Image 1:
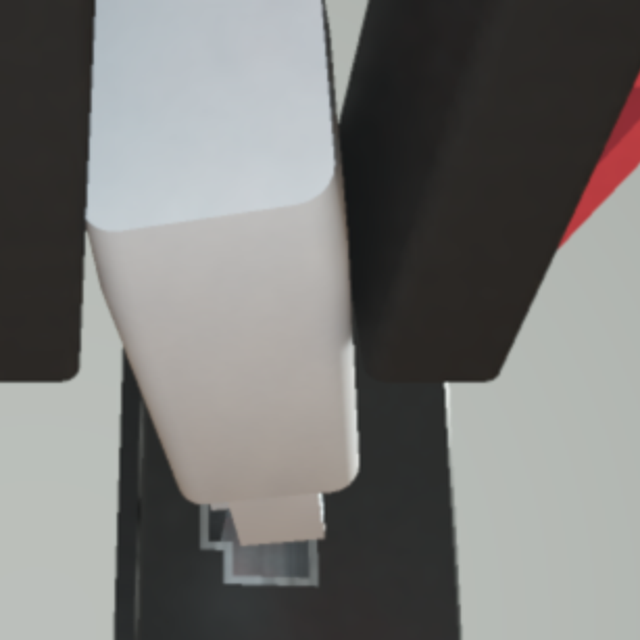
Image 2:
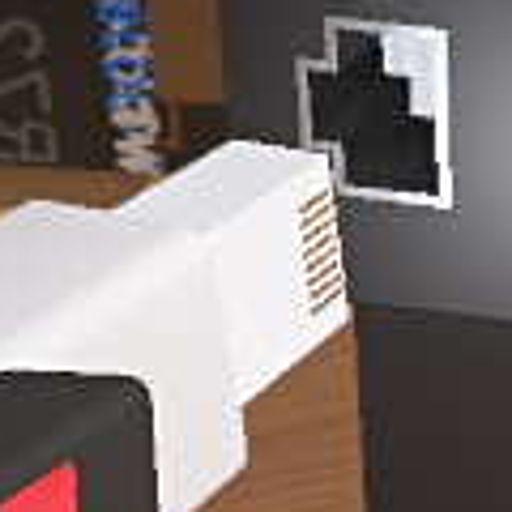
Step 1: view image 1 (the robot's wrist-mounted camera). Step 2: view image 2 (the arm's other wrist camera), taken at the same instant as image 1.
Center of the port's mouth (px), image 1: (270, 516)
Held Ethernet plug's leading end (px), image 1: (278, 476)
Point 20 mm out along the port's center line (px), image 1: (300, 417)
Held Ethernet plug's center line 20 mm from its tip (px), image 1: (256, 362)
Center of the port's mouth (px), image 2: (388, 113)
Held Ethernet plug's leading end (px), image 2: (294, 229)
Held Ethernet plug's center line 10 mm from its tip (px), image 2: (196, 297)
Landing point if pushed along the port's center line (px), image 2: (375, 146)
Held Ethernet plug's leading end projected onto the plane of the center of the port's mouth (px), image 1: (258, 542)

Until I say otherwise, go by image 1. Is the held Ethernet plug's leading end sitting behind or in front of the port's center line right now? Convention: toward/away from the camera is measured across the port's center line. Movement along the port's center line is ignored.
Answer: In front

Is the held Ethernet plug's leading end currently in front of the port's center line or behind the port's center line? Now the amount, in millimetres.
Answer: 3 mm in front

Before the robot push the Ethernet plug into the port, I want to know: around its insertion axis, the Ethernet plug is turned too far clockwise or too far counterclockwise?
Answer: Too far counterclockwise

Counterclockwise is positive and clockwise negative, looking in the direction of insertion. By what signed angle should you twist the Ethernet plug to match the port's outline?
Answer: -2.8°

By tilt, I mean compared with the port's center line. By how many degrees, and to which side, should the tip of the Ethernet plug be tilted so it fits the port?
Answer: 10.4° to the left

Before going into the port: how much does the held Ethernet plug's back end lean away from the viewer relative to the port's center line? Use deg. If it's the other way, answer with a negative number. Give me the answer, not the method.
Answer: -5.2

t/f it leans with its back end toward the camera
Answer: true
